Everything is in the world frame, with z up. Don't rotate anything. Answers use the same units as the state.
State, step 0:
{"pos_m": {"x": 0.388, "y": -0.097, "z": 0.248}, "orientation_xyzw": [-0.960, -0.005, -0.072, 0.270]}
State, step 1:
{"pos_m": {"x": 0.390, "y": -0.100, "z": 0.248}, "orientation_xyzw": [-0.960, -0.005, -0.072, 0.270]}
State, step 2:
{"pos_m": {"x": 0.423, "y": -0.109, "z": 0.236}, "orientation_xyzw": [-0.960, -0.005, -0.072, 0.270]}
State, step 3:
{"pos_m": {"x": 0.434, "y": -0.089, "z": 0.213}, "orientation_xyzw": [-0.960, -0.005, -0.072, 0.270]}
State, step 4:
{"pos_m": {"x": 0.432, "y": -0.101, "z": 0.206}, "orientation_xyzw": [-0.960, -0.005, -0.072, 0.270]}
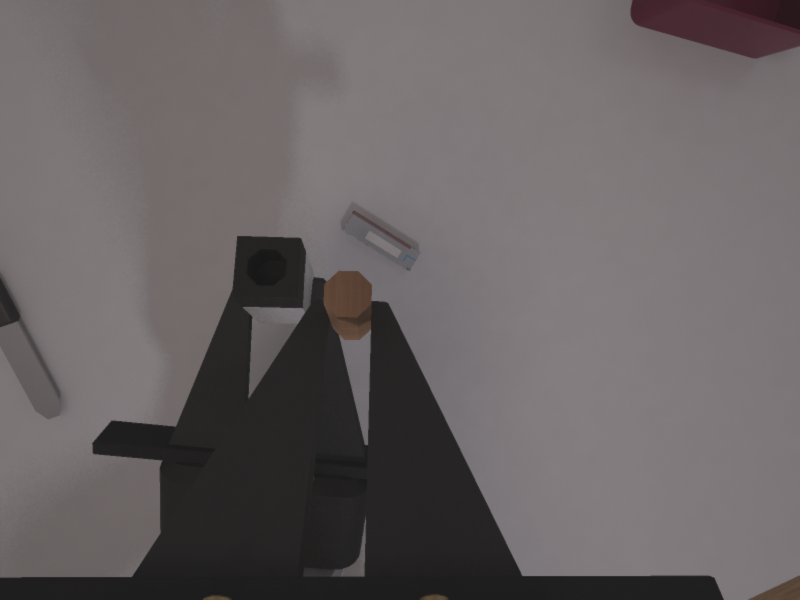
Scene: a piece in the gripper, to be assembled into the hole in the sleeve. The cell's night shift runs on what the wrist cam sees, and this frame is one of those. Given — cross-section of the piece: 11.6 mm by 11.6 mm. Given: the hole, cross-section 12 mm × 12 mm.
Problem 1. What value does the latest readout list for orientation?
[-0.960, -0.005, -0.072, 0.270]
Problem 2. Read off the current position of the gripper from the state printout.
{"x": 0.432, "y": -0.101, "z": 0.206}
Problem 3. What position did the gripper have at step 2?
{"x": 0.423, "y": -0.109, "z": 0.236}
